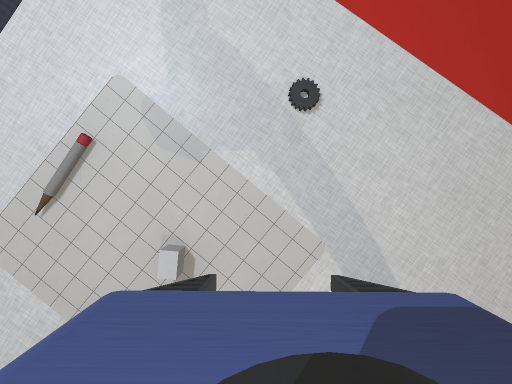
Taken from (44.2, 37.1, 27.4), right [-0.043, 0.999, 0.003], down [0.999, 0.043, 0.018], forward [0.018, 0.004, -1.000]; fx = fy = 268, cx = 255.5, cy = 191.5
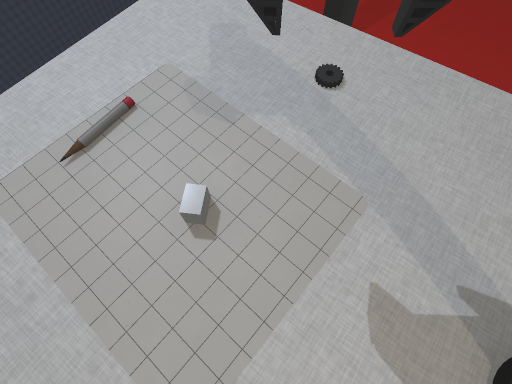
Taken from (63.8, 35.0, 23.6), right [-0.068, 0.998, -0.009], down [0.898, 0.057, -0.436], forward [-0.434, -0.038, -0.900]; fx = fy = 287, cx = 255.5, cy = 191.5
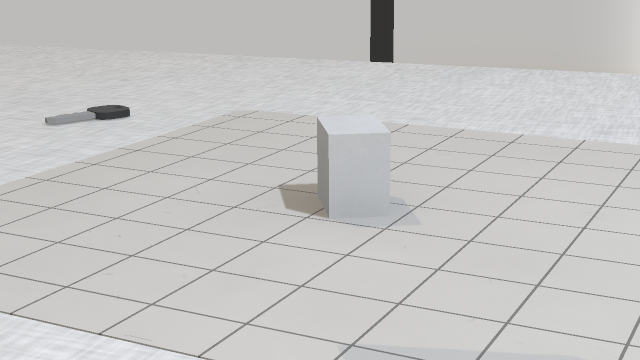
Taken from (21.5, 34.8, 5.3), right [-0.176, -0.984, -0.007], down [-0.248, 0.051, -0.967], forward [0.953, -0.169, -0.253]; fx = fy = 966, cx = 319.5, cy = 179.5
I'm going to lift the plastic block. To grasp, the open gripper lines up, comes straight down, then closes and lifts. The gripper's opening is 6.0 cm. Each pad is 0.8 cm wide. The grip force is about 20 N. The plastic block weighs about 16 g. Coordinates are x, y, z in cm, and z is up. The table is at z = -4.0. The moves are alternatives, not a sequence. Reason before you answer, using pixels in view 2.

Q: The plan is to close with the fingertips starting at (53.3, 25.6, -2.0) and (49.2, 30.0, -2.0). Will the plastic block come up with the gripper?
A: Open fingertips: (169, 204) and (218, 170)
Their height above the table: 2.0 cm
Way in: clear.
The fingers overlap it by 0.8 cm from their tips.
They meet a corner or a slope.
That's too steep for friction to hold.
Answer: No

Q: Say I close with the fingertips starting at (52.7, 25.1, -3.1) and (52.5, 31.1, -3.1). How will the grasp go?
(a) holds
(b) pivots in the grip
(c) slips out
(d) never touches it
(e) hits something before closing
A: Open fingertips: (168, 202) and (227, 204)
Their height above the table: 0.9 cm
Way in: clear.
The fingers overlap it by 1.9 cm from their tips.
Width at the pads: 2.1 cm
Once gripped, the pads press on it about 5° from head-on.
Weight: about 16 g
Center of mass: (196, 204), 0.3 cm horizontally from the middle of where it's gripped
The pads can hold that.
Answer: a

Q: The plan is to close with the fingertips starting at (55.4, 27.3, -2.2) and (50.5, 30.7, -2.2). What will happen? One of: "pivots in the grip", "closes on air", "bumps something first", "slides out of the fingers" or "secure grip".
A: Open fingertips: (183, 226) and (224, 182)
Their height above the table: 1.8 cm
Way in: clear.
The fingers overlap it by 1.0 cm from their tips.
They meet a corner or a slope.
That's too steep for friction to hold.
Answer: slides out of the fingers

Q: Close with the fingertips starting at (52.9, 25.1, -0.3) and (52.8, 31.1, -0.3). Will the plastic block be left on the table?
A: Open fingertips: (159, 193) and (223, 195)
Their height above the table: 3.7 cm
Way in: clear.
Between the pads: nothing. They close 0.9 cm short of it.
Answer: Yes

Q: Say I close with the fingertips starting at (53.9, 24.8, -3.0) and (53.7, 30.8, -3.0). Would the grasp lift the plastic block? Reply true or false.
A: Open fingertips: (163, 213) and (223, 215)
Their height above the table: 1.0 cm
Way in: clear.
The fingers overlap it by 1.8 cm from their tips.
Width at the pads: 2.0 cm
Once gripped, the pads press on it head-on.
Weight: about 16 g
Center of mass: (196, 204), 0.9 cm horizontally from the middle of where it's gripped
The pads can hold that.
Answer: true

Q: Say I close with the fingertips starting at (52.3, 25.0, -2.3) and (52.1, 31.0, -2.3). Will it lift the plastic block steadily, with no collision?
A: Open fingertips: (166, 196) and (226, 197)
Their height above the table: 1.7 cm
Way in: clear.
The fingers overlap it by 1.2 cm from their tips.
Width at the pads: 2.0 cm
Once gripped, the pads press on it head-on.
Weight: about 16 g
Center of mass: (196, 204), 0.7 cm horizontally from the middle of where it's gripped
The pads can hold that.
Answer: Yes.

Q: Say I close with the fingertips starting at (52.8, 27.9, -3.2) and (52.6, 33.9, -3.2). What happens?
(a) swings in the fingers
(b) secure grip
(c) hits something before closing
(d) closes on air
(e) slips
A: Open fingertips: (195, 206) and (254, 207)
Their height above the table: 0.8 cm
Way in: a finger hits the plastic block at (187, 194).
Answer: c
